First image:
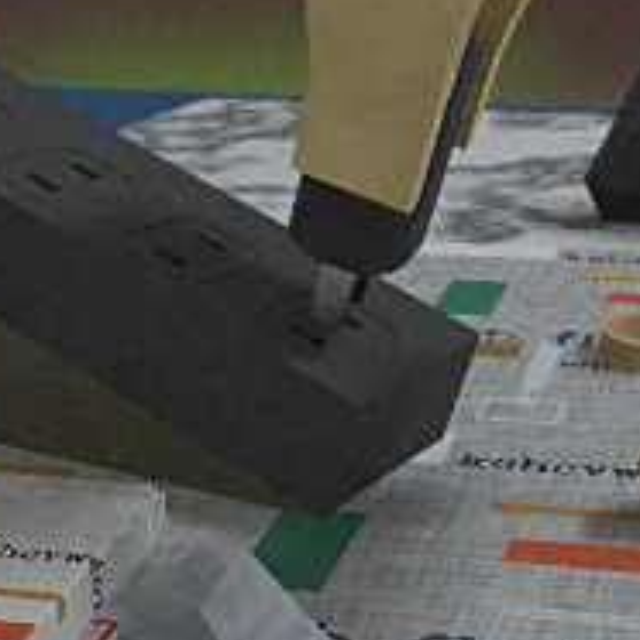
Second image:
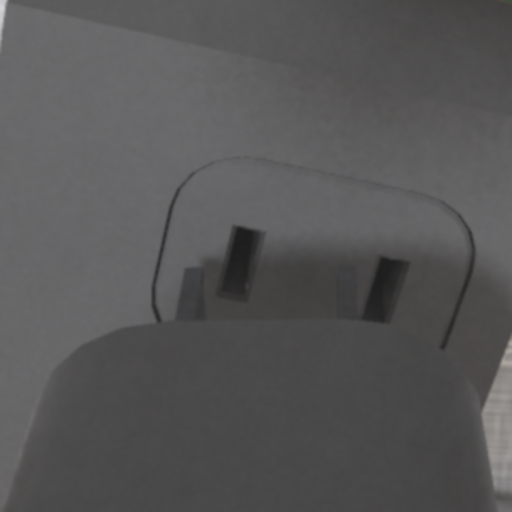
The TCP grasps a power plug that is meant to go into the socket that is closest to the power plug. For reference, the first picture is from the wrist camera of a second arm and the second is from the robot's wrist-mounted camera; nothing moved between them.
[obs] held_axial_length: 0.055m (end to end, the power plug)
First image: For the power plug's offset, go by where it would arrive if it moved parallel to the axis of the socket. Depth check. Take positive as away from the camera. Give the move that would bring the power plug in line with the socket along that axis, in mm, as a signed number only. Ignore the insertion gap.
-3
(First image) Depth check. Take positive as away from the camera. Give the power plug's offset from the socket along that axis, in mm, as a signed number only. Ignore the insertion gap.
+3
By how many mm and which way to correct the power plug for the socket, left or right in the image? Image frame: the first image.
1 mm left
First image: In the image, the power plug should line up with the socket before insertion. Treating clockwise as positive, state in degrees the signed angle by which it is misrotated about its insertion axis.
-14°
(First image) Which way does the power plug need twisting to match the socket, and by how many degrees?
Clockwise, 14°
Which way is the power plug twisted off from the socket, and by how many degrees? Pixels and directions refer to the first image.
Counterclockwise, 14°
